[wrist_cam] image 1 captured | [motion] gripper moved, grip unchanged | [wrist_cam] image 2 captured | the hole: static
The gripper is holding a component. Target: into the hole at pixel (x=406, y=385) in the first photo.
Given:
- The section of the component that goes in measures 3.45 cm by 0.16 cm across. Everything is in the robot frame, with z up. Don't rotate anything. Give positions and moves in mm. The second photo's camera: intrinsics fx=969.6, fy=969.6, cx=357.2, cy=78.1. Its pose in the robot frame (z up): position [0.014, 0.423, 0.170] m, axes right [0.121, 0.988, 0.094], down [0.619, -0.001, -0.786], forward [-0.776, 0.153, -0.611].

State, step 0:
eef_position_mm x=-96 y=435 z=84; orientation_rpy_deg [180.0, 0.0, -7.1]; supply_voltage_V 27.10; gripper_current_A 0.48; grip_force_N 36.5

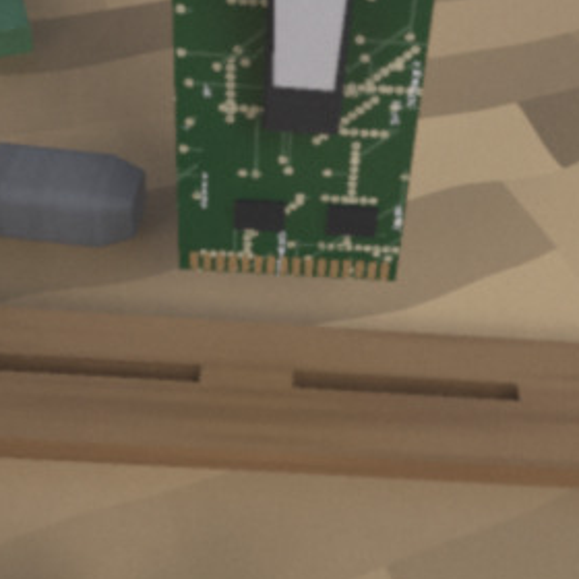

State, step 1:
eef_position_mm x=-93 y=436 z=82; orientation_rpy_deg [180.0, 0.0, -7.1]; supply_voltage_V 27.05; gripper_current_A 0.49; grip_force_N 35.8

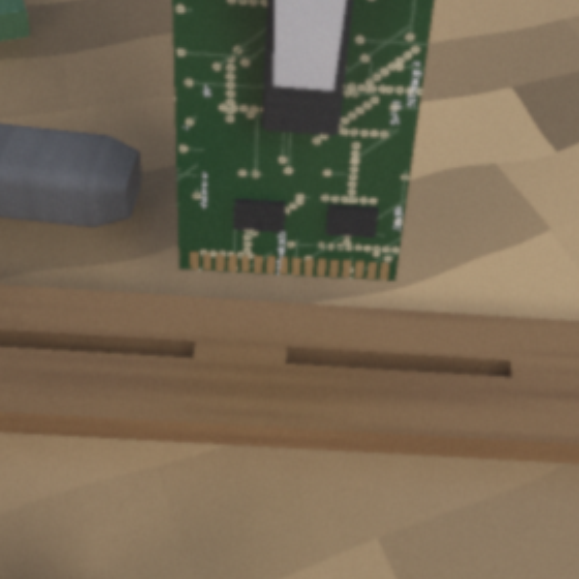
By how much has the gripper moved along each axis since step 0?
x=3 y=1 z=-2

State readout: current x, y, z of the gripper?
x=-93 y=436 z=82
